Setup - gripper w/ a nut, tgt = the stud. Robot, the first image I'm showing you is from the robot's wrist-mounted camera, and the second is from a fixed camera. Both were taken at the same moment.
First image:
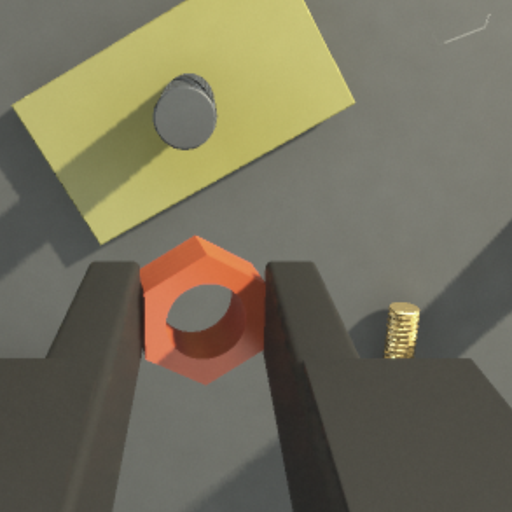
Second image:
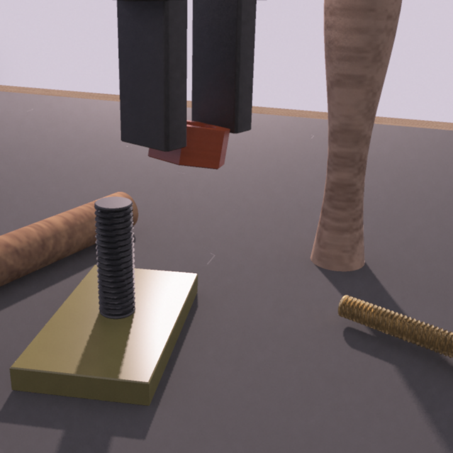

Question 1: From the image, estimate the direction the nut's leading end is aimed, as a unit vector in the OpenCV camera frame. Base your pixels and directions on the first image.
[-0.19, -0.29, 0.94]
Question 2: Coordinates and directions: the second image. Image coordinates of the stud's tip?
(113, 202)
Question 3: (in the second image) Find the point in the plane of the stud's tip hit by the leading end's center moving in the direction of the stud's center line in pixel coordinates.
(186, 222)
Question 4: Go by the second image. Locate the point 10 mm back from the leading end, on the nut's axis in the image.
(192, 124)
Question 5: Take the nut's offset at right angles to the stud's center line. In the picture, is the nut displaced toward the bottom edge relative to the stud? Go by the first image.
Yes
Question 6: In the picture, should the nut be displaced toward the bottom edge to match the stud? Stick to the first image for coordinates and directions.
No
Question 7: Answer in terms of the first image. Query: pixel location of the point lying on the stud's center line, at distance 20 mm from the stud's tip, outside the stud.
(181, 134)
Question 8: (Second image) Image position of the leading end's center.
(186, 161)
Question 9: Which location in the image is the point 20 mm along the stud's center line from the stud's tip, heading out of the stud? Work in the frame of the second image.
(111, 137)
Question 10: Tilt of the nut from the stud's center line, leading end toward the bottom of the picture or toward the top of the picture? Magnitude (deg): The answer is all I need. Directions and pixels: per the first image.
up, 1 deg
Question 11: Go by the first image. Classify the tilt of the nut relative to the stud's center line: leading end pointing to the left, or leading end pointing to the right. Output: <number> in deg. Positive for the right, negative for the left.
-11
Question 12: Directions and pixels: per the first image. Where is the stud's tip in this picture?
(184, 118)
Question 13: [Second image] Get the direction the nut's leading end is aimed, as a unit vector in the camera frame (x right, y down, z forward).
[-0.17, 0.96, 0.22]
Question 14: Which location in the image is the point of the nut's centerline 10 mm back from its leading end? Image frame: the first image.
(206, 321)
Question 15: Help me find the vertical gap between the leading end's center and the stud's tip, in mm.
17.8 mm
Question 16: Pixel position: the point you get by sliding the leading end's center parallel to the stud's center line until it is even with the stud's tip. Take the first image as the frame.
(195, 263)
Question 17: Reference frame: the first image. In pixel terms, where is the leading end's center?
(194, 297)
